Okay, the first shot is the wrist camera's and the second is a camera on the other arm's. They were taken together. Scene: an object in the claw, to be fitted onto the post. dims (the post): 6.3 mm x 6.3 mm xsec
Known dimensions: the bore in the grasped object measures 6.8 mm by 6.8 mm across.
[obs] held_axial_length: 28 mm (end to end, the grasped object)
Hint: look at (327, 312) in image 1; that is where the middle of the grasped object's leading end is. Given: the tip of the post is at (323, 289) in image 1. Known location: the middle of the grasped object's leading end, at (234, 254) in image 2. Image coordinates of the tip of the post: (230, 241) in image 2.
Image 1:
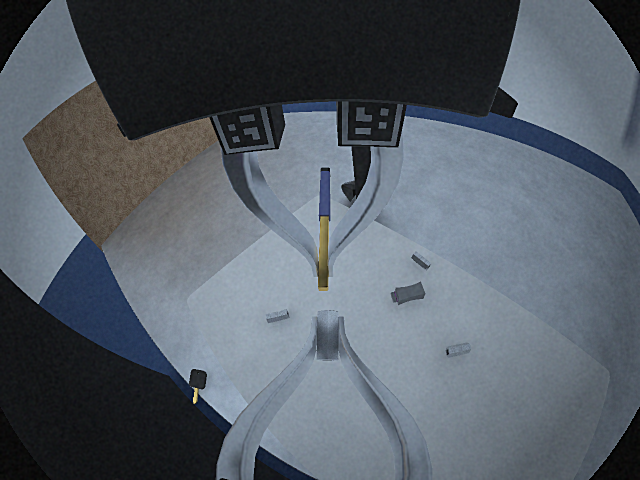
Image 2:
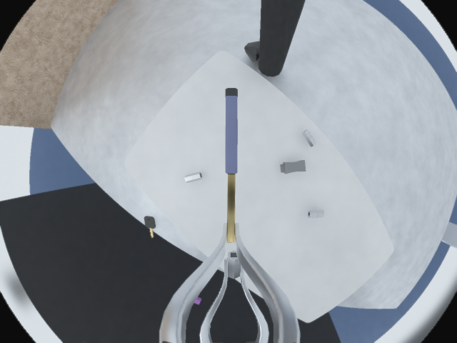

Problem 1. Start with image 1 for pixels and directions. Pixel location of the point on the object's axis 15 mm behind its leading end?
(327, 337)
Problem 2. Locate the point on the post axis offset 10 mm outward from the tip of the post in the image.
(322, 304)
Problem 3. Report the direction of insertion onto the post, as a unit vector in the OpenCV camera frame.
[0.03, -0.79, 0.62]
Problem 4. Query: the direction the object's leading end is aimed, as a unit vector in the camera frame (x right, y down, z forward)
[0.02, -0.84, 0.55]
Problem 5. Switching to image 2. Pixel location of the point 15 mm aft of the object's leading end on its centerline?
(233, 265)
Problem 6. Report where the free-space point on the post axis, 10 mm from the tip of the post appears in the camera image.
(230, 250)
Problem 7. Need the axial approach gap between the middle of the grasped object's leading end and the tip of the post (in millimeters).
15.3
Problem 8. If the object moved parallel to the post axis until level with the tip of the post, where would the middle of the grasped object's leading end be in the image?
(234, 241)
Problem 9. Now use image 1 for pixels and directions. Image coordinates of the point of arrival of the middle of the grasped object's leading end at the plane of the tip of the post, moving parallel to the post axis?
(328, 289)
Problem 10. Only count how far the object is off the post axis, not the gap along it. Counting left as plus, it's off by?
-3.1 mm
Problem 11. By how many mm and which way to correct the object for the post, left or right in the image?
3.1 mm left
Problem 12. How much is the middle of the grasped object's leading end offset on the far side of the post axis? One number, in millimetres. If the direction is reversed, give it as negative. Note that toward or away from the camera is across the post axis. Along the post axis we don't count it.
0.0
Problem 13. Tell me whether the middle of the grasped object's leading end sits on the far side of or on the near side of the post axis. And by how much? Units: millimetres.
0.0 mm
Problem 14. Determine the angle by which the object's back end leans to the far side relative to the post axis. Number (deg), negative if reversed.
5
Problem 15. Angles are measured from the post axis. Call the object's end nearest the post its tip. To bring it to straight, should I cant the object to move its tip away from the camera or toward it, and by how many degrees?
Tip away from the camera, 5°
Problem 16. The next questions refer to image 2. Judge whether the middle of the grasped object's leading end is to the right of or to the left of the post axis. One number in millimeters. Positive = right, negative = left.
3.1
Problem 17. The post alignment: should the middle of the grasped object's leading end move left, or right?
Left
